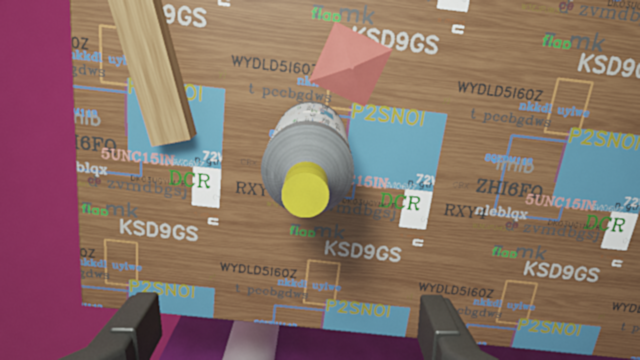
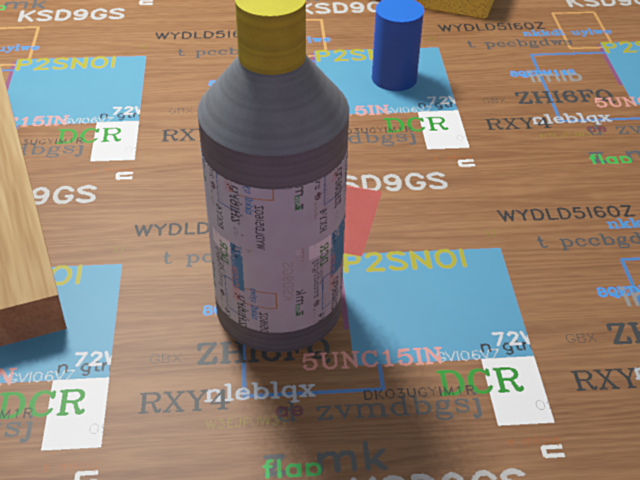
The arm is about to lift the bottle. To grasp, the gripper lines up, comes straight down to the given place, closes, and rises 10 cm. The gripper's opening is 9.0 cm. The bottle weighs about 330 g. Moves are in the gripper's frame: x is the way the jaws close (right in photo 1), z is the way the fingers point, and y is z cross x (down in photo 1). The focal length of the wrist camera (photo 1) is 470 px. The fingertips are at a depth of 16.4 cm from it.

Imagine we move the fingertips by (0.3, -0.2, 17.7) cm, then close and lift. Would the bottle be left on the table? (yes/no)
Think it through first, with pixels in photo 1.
Open fingertips: (245, 170) and (372, 171)
Their height above the table: 12.1 cm
Way in: clear.
The fingers overlap it by 5.6 cm from their tips.
Width at the pads: 6.4 cm
Once gripped, the pads press on it head-on.
Weight: about 330 g
Center of mass: (309, 153), 0.1 cm horizontally from the middle of where it's gripped
The pads can hold that.
Answer: no
